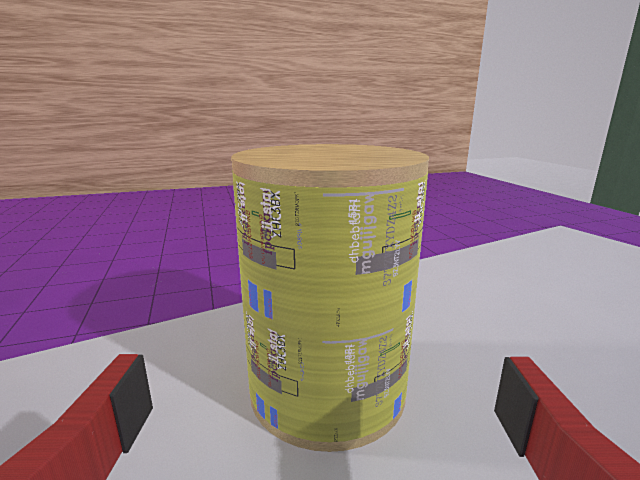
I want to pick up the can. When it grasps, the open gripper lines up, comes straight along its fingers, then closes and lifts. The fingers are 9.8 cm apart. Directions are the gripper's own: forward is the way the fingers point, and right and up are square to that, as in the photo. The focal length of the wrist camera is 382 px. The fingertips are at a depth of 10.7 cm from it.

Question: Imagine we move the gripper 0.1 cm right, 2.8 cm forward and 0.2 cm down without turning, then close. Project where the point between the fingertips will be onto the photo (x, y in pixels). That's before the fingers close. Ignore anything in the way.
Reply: (325, 331)

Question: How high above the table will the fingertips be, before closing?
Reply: 5.3 cm

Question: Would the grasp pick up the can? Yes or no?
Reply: No

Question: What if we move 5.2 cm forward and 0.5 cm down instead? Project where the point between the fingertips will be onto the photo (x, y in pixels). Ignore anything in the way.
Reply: (322, 305)

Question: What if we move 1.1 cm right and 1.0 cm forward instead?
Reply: (357, 361)

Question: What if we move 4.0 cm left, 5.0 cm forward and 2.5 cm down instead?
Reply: (229, 348)

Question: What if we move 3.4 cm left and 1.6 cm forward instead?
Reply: (218, 347)

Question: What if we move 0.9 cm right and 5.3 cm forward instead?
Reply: (344, 293)

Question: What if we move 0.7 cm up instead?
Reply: (323, 362)
